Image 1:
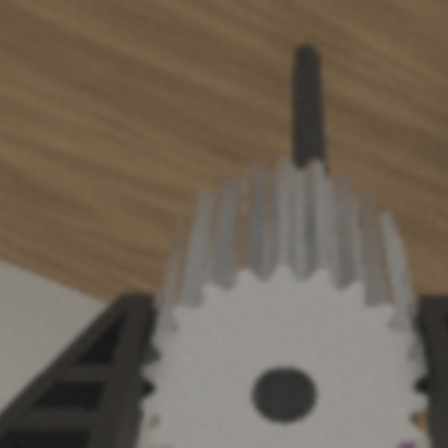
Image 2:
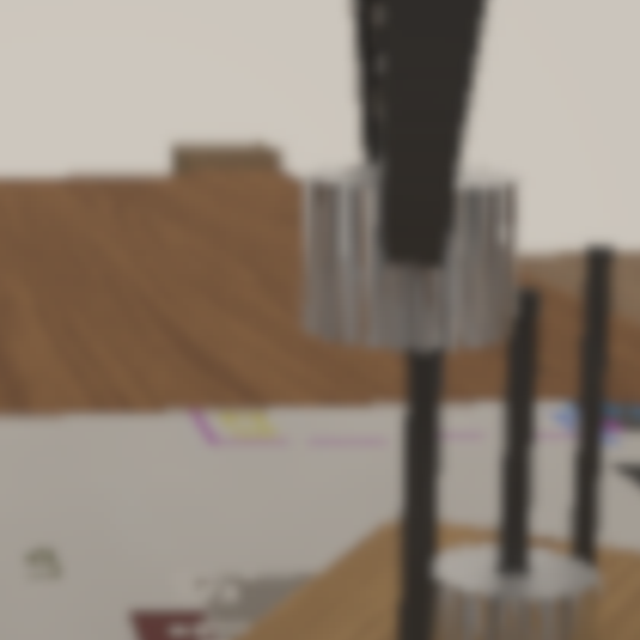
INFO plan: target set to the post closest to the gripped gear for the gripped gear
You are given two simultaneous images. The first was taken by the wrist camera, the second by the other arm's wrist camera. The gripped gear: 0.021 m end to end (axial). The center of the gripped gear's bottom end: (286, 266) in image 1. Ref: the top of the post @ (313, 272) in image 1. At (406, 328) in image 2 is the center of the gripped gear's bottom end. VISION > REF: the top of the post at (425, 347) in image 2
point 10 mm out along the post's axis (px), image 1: (315, 326)
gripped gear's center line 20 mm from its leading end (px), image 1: (284, 388)
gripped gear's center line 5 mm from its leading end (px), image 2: (407, 292)
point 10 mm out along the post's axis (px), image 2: (427, 276)
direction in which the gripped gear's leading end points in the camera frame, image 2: [0.00, 0.98, 0.21]
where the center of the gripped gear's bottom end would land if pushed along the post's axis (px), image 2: (405, 352)
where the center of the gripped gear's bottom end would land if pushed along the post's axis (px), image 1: (286, 250)
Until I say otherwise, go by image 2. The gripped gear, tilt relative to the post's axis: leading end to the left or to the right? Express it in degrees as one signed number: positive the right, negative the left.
0
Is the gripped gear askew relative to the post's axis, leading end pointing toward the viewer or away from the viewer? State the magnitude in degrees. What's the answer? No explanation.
0 deg
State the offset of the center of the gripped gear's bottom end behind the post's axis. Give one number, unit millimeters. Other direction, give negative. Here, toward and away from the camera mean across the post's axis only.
-3.7
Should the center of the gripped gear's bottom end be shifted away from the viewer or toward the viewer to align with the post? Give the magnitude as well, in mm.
away, 3.7 mm
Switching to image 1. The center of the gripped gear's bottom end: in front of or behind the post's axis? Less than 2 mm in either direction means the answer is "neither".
in front
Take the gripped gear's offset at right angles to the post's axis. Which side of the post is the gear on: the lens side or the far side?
the lens side
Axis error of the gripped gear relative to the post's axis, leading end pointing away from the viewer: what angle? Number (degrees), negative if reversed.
0
